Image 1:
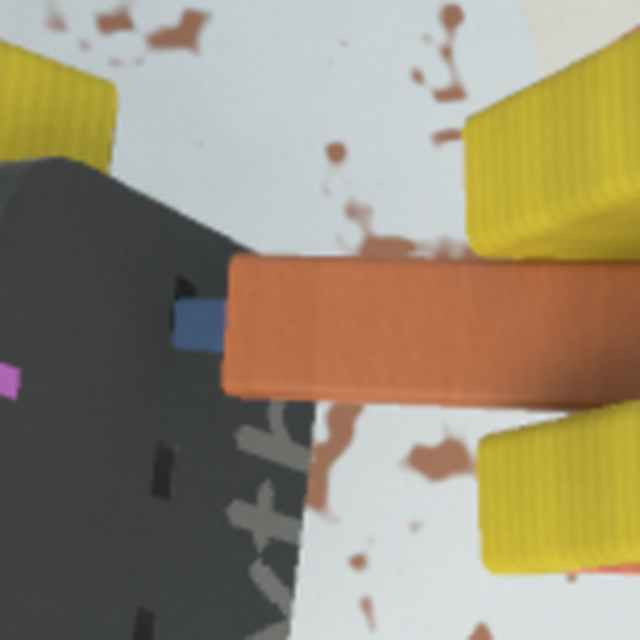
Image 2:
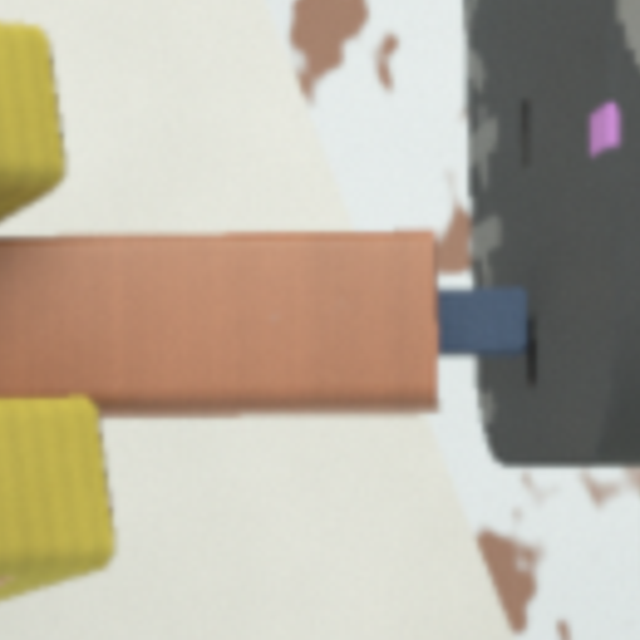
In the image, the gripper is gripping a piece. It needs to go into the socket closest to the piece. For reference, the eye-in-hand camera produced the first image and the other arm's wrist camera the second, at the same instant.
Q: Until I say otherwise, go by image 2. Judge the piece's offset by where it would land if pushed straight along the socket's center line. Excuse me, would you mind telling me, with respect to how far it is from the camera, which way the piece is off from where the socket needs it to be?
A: Too near the camera

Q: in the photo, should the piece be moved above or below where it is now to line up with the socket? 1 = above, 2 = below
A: 2

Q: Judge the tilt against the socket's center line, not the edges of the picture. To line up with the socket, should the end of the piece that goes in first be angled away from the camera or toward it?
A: away

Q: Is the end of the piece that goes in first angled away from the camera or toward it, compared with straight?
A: toward

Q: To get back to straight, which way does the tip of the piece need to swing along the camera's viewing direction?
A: Away from the camera
